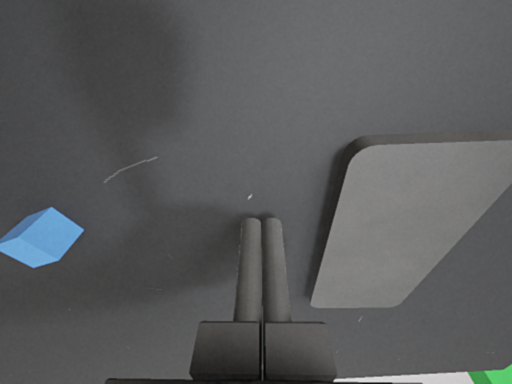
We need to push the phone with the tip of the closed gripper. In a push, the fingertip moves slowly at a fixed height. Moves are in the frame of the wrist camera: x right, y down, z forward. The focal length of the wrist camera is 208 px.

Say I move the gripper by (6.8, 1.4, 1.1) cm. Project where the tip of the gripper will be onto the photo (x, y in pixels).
(368, 248)

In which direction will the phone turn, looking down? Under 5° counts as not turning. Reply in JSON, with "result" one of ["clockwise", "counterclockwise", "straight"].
{"result": "straight"}
